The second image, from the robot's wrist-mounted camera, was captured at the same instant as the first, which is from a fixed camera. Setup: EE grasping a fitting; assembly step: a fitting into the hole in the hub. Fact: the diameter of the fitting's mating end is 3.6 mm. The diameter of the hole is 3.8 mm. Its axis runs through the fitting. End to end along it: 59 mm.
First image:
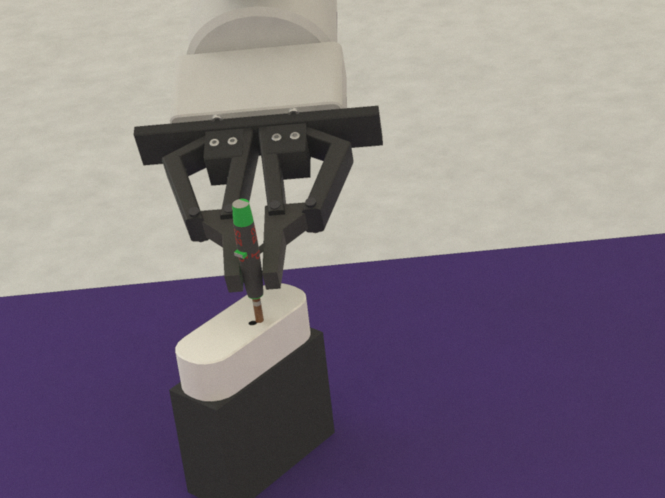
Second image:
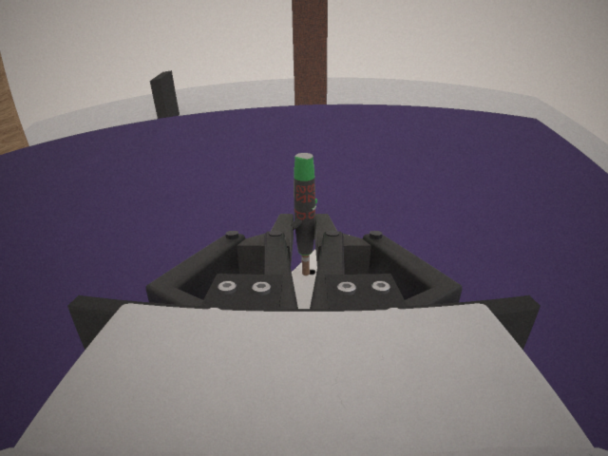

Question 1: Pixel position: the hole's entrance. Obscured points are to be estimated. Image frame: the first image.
(252, 323)
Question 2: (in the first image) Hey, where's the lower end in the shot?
(259, 320)
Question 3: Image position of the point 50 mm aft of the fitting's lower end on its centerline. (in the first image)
(243, 222)
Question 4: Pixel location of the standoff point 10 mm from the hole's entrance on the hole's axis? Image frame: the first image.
(249, 302)
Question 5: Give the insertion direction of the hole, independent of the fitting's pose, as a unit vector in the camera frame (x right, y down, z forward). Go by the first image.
[0.10, 0.87, 0.49]
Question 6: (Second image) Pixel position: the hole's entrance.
(311, 272)
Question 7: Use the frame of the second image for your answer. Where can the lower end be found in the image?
(305, 273)
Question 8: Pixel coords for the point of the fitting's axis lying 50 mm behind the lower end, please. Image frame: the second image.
(304, 177)
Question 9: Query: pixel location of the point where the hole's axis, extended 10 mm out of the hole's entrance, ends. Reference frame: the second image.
(311, 257)
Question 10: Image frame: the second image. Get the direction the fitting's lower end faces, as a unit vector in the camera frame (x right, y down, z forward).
[0.02, 0.83, 0.56]
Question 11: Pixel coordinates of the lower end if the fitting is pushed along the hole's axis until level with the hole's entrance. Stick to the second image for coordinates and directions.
(305, 273)
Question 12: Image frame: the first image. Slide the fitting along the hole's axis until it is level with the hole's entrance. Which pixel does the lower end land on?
(259, 321)
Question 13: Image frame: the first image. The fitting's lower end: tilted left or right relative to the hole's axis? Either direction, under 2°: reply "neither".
neither
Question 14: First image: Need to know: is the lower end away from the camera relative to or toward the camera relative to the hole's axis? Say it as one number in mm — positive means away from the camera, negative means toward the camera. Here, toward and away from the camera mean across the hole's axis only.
0.7
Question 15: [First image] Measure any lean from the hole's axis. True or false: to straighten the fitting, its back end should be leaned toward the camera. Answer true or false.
false
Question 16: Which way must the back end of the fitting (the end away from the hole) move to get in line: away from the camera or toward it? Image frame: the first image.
Away from the camera
